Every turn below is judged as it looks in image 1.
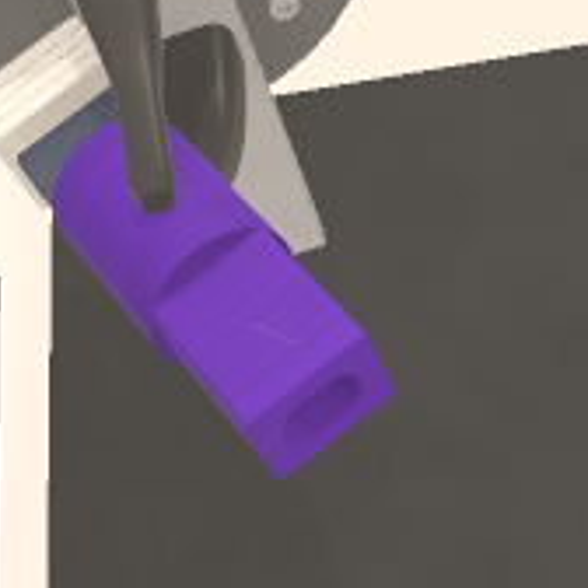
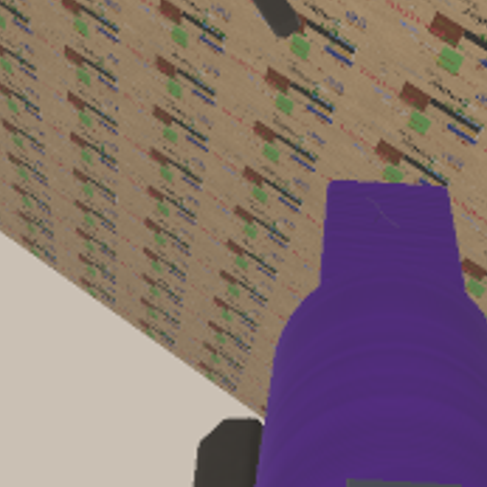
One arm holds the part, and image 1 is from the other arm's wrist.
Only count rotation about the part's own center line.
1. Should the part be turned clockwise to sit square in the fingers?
yes
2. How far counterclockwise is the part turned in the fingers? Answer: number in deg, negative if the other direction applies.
4.6
